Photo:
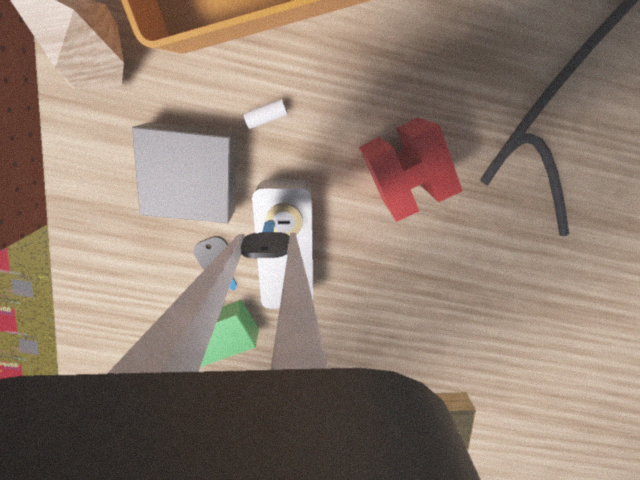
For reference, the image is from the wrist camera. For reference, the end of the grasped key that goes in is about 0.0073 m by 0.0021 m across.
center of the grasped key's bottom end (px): (271, 221)
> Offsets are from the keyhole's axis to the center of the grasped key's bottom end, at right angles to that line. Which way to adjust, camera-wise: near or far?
Far.
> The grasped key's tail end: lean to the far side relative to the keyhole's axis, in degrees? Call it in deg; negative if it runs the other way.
+2
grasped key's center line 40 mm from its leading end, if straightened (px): (264, 250)
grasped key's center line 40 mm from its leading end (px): (264, 253)
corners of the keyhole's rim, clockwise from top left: (277, 220), (290, 220), (290, 224), (277, 224)
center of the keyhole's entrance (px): (283, 222)
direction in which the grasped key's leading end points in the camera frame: [-0.02, -0.44, 0.90]
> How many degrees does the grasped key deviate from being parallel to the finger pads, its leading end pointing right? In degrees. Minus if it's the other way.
0
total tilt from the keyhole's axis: 2°
